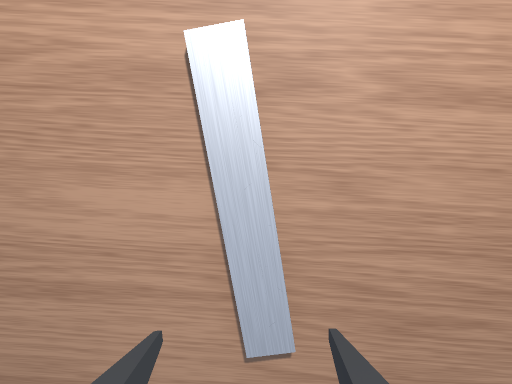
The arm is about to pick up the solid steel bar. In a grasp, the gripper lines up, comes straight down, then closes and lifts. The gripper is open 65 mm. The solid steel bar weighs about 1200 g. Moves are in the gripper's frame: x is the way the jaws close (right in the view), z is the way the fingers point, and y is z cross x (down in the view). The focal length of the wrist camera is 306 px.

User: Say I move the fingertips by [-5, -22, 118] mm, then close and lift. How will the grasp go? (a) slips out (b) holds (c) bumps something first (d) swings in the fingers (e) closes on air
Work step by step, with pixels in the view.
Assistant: Open fingertips: [203, 206] and [289, 204]
Their height above the table: 8 mm
Way in: clear.
The fingers overlap it by 7 mm from their tips.
Width at the pads: 40 mm
Once gripped, the pads press on it about 5° from head-on.
Weight: about 1200 g
Center of mass: [245, 205], 0 mm horizontally from the middle of where it's gripped
The pads can hold that.
Answer: b

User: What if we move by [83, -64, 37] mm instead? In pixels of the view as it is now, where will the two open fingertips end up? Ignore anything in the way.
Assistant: [352, 158] and [497, 153]

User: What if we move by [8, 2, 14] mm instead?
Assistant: [191, 319] and [340, 316]

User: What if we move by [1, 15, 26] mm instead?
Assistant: [184, 328] and [318, 326]

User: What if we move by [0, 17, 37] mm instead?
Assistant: [188, 318] and [313, 316]

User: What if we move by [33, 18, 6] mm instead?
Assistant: [248, 362] and [404, 361]

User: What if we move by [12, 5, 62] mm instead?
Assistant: [216, 273] and [327, 271]
